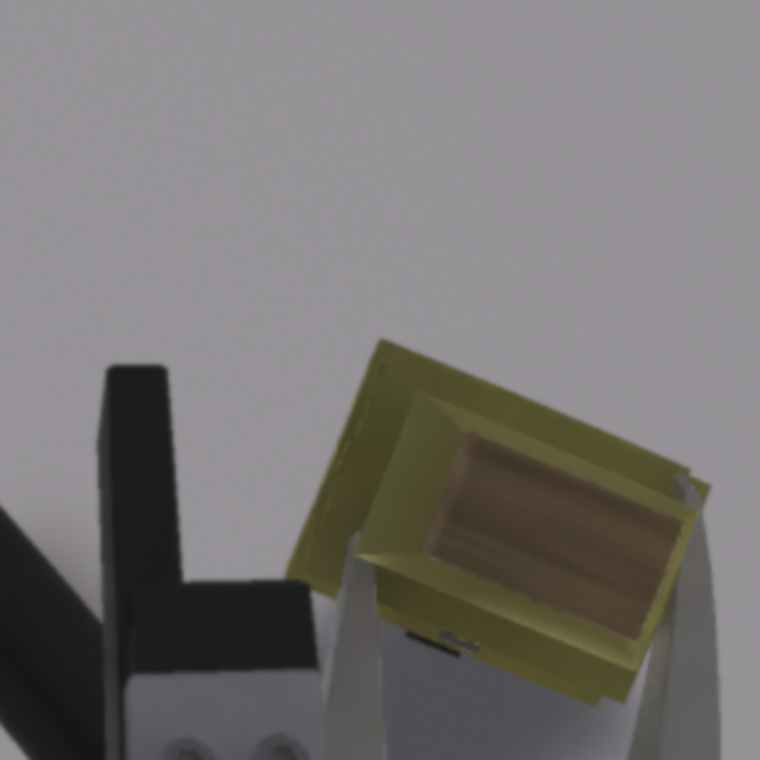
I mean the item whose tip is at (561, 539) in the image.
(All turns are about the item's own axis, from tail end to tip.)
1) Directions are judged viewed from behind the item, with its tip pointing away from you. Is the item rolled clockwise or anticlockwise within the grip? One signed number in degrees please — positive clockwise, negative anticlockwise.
-31
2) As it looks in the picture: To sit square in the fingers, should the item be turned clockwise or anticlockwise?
Anticlockwise
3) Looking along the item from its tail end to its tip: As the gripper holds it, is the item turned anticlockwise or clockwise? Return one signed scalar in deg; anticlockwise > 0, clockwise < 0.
31
